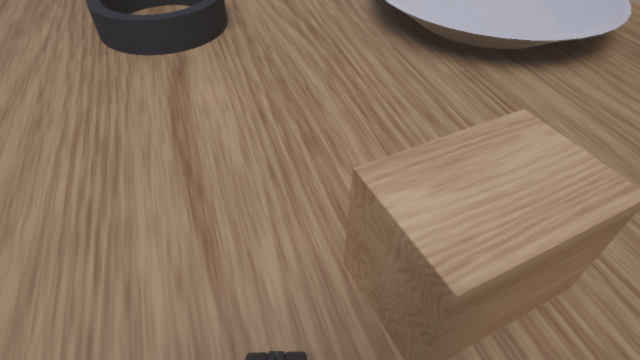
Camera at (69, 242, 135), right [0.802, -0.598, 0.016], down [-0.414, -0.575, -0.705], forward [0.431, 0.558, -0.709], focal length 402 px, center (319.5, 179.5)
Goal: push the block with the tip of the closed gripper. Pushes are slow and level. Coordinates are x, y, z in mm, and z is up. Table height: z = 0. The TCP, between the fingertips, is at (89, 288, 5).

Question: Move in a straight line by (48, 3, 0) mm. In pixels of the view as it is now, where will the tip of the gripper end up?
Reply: (382, 273)

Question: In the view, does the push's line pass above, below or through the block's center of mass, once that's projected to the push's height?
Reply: Above it

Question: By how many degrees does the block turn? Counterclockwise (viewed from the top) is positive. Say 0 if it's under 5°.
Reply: -9

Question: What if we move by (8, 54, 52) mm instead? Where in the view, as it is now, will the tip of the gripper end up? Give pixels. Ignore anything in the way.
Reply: (192, 131)

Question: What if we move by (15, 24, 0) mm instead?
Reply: (275, 280)
